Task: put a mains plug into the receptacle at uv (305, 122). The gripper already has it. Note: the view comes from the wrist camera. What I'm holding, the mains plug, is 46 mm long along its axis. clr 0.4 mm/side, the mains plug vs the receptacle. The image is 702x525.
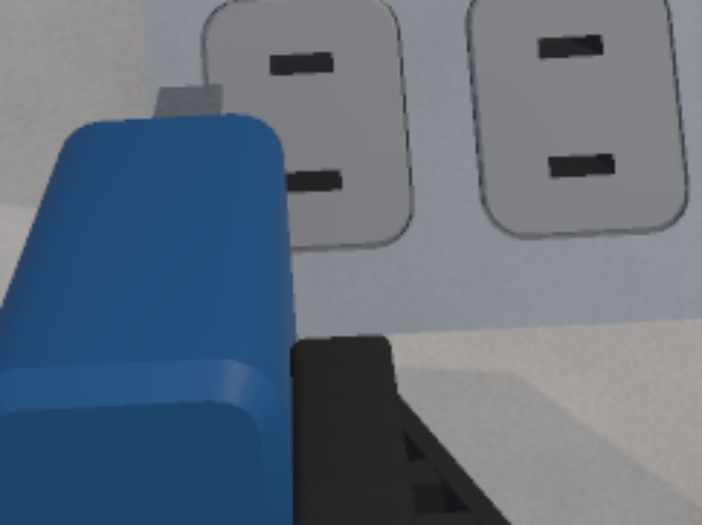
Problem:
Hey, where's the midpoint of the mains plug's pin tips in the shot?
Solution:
(196, 145)

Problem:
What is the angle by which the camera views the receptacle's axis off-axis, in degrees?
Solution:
10

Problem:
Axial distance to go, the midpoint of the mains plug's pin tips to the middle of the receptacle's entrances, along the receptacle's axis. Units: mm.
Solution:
Can't tell exactly from nearly end-on: roughly 4 to 16 mm. A side view would settle it.

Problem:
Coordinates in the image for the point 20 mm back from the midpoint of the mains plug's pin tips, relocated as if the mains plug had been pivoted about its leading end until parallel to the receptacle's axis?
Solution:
(163, 195)

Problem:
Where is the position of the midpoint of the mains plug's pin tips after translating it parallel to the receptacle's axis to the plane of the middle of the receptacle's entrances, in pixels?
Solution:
(205, 133)

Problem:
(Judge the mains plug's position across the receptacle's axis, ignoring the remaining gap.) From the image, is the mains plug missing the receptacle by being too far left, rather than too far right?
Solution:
Yes

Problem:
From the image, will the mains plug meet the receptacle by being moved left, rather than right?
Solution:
No

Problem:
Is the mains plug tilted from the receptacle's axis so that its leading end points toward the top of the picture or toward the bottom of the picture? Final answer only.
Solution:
up

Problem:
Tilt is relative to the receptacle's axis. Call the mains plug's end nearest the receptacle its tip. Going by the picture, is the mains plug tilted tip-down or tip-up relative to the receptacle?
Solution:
tip-up

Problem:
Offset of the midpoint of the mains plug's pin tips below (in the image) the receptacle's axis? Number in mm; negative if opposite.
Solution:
1

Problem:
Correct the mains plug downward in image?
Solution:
No

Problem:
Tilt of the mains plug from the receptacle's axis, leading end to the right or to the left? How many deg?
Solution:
3° left

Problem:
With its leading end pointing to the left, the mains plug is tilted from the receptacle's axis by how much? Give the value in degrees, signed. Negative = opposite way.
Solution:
3
